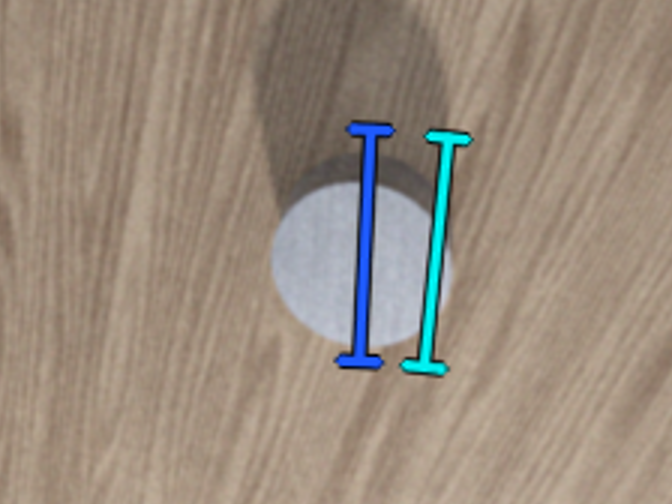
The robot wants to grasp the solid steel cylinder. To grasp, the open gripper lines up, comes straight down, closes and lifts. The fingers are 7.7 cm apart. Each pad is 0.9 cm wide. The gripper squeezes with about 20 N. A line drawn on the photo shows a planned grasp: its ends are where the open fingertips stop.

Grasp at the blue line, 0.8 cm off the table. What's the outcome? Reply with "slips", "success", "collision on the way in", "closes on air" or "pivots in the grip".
success
